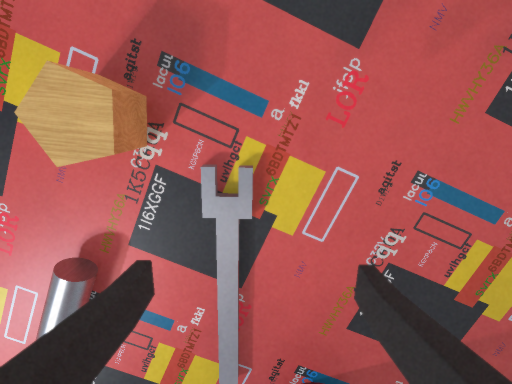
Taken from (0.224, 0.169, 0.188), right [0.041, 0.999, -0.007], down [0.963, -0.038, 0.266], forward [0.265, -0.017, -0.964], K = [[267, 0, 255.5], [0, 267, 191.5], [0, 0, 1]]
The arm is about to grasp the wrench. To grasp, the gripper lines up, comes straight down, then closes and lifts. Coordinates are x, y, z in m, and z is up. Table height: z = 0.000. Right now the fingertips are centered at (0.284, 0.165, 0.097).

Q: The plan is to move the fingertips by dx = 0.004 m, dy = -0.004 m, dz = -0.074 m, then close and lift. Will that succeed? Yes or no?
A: No

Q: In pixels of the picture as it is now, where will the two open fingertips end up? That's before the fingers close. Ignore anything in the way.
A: (190, 219) and (310, 221)

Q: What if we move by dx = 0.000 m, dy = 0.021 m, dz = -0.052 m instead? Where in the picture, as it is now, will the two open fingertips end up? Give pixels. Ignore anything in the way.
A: (223, 224) and (360, 227)

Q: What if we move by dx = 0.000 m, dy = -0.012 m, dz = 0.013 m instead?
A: (106, 300) and (335, 305)
